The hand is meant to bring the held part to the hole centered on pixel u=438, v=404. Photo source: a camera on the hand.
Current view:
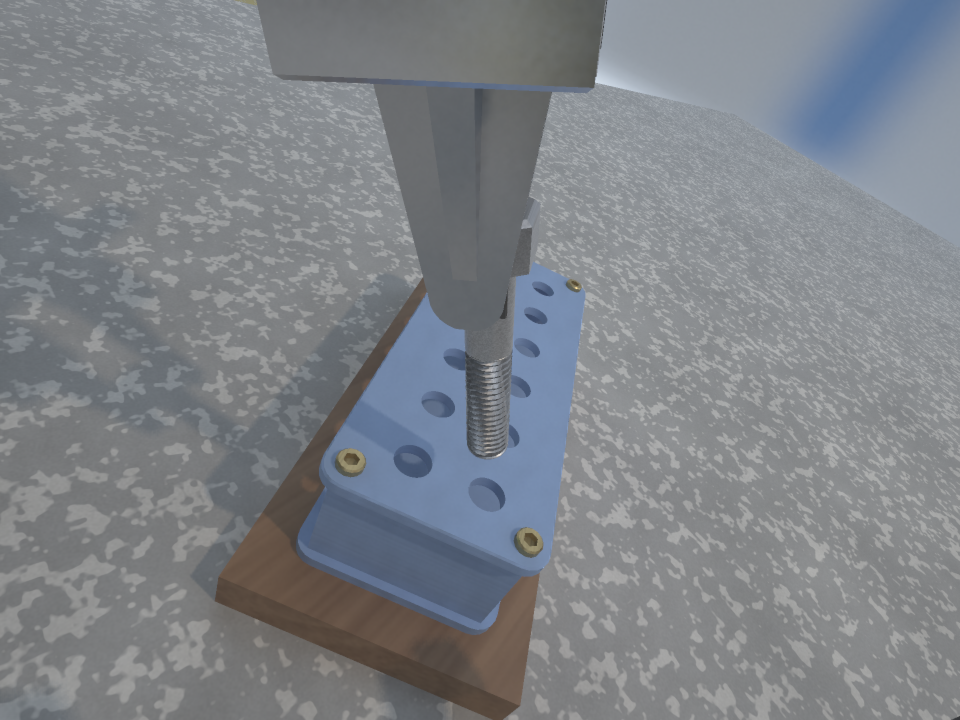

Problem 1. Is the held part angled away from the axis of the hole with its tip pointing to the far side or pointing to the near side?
far side
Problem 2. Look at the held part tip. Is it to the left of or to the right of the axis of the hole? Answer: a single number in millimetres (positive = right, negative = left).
+13.2
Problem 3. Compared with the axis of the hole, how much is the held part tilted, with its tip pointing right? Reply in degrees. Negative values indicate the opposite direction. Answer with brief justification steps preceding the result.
Tip at (487, 444)
20 mm back along its center line: (488, 365)
If it were straight, that would be at (531, 371)
The difference has a component of 41.2 px left
At about 5.97 px/mm, that's 41.2 / 5.97 = 6.9 mm
Its top leans asin(6.9 / 20) = 20° that way, so its tip points right
=> +20
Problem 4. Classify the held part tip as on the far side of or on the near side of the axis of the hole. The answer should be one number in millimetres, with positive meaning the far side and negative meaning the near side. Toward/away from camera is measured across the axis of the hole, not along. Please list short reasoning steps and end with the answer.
Tip at (487, 444), hole at (438, 404)
Gap along the axis ≈ 15.0 mm
Pushed straight in, it lands at (460, 489)
Its miss has a component of 64.2 px to the near side
Scale that way ≈ 3.28 px/mm
Offset = 64.2 / 3.28 = 19.6 mm
=> -19.6
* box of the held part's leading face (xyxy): [467, 429, 507, 460]
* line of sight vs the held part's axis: 41 degrees
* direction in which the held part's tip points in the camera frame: [0.00, 0.76, 0.66]
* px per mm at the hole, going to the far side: 2.9
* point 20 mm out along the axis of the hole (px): (468, 342)
